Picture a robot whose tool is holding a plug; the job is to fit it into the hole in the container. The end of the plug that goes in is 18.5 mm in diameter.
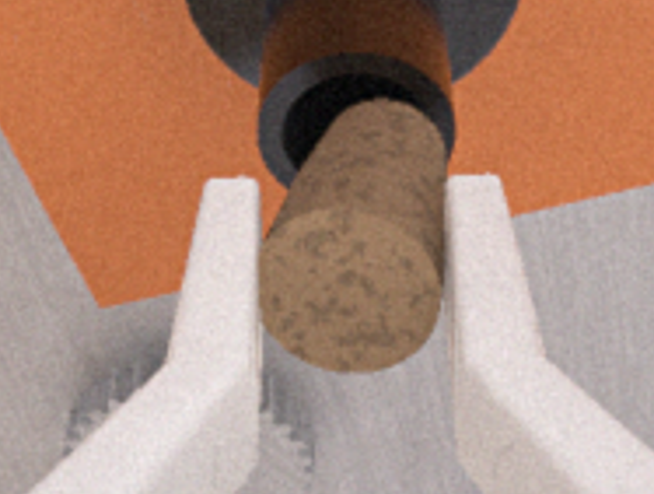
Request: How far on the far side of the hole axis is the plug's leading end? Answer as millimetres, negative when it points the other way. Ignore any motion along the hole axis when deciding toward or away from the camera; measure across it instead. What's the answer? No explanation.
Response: 0.2
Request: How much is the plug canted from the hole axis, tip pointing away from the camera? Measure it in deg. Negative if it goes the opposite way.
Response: 13
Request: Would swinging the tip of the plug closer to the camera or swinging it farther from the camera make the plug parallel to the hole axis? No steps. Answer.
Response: closer
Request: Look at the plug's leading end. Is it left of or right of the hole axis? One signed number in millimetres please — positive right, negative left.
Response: 3.4
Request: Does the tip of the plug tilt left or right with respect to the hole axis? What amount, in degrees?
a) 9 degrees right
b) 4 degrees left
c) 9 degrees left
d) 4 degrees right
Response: a
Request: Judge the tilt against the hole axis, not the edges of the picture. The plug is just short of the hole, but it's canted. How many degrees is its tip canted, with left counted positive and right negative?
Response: -9°
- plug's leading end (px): (384, 157)
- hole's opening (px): (356, 135)
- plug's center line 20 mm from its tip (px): (362, 235)
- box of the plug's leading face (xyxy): [324, 100, 445, 211]
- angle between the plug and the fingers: 15 degrees
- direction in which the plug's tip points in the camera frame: [0.13, -0.44, 0.89]
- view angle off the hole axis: 37 degrees
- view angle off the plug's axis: 27 degrees
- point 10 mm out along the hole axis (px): (357, 186)
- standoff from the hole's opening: 4.4 mm
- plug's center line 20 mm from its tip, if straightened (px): (390, 268)
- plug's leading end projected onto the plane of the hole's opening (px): (383, 135)
